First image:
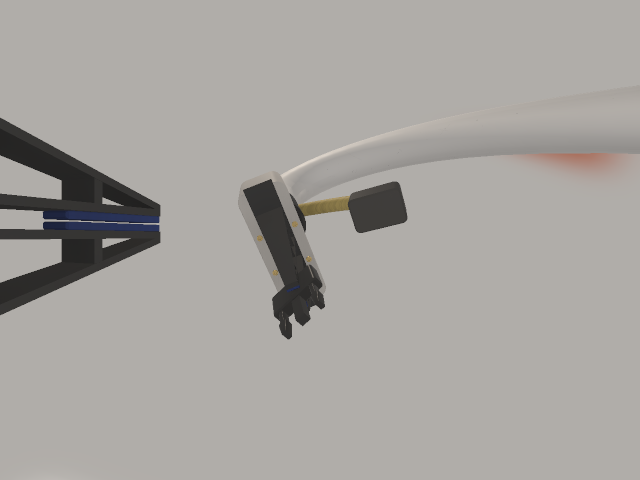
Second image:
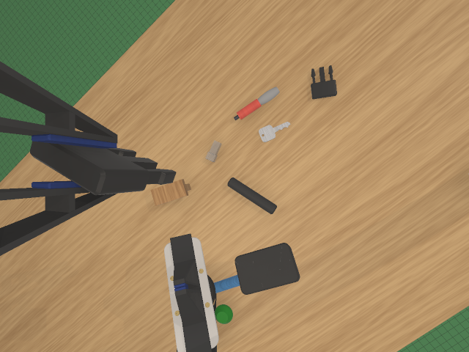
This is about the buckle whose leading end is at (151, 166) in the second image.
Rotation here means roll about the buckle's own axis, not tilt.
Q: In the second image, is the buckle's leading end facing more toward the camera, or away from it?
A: Away
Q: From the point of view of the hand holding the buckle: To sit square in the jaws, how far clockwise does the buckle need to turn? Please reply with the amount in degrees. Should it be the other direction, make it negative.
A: -23
